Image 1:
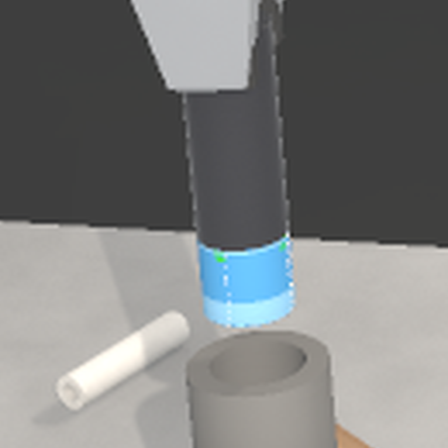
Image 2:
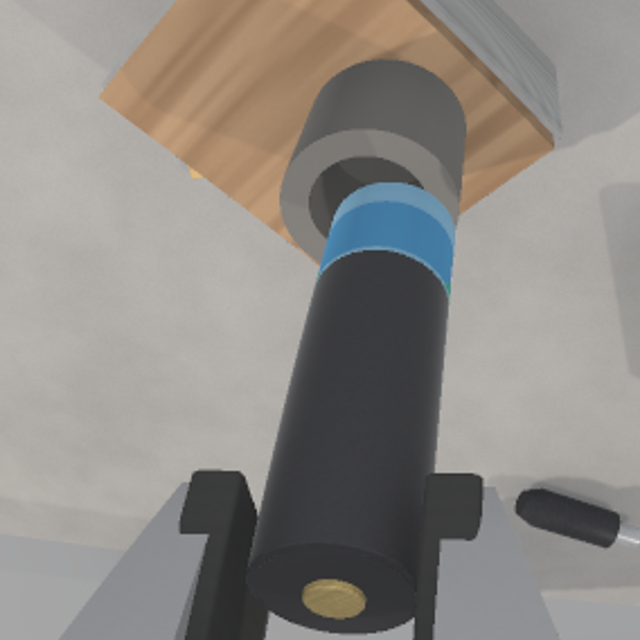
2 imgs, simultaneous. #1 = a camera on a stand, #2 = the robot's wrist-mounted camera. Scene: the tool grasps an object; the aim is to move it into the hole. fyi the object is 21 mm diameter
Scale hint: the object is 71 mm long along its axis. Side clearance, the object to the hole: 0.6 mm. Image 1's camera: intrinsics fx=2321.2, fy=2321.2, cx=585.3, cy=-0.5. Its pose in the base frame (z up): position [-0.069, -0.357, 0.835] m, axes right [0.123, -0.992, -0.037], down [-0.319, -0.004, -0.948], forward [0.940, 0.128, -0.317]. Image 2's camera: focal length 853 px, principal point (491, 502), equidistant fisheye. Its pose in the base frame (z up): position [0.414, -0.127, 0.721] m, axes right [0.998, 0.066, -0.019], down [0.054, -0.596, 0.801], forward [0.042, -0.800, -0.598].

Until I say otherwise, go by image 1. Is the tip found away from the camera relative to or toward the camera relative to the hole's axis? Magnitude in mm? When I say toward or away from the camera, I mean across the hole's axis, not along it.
Away, 6.3 mm

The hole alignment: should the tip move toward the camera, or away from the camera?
Toward
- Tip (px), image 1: (249, 307)
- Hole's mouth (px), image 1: (257, 362)
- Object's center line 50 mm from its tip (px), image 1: (231, 105)
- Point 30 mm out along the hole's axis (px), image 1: (247, 243)
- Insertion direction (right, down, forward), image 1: [0.04, 0.95, 0.32]
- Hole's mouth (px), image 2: (368, 207)
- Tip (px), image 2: (393, 232)
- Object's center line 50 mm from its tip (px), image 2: (354, 460)
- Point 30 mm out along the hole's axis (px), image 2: (344, 314)
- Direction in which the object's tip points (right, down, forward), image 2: [0.02, -0.80, 0.60]
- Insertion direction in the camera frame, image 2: [0.02, -0.80, 0.60]
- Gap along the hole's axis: 11.1 mm
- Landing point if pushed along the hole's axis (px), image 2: (400, 197)
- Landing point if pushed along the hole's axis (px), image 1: (253, 350)
